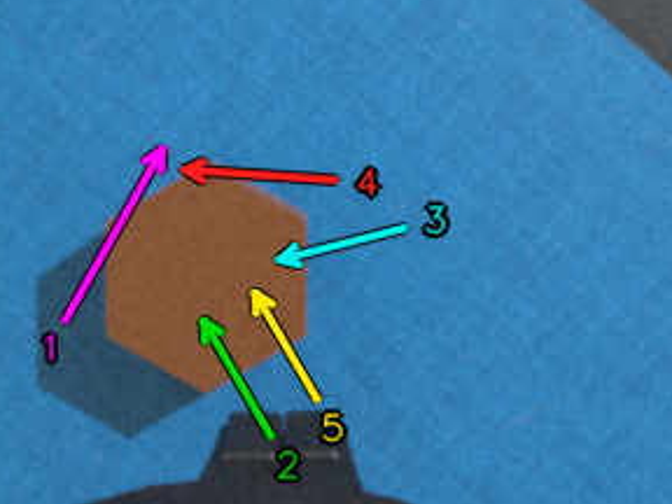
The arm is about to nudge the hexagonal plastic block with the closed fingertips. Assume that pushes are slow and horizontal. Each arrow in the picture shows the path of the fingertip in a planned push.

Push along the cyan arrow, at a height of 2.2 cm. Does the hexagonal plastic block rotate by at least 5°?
No.
